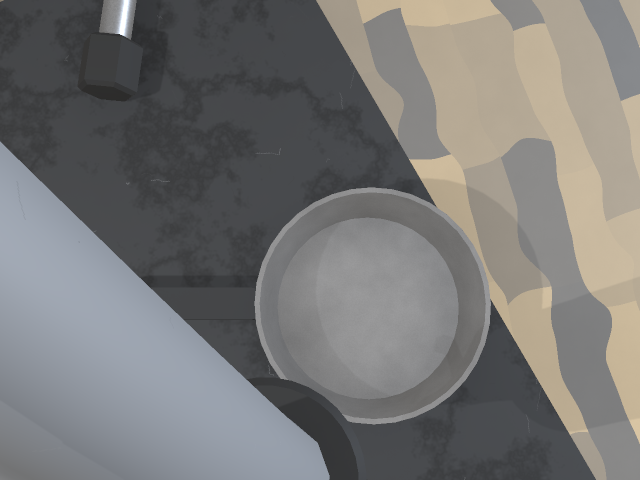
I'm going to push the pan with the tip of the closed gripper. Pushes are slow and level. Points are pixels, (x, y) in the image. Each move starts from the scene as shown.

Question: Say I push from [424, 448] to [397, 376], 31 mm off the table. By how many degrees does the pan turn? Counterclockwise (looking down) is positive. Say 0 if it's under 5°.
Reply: 0

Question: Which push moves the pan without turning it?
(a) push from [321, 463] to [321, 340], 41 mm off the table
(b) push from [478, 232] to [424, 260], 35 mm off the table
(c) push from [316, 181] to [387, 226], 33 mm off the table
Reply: (b)

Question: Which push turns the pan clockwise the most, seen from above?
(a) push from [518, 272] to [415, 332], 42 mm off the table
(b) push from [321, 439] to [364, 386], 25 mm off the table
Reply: (a)

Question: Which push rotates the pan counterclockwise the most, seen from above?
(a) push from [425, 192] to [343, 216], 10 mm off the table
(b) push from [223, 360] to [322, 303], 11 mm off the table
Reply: (a)
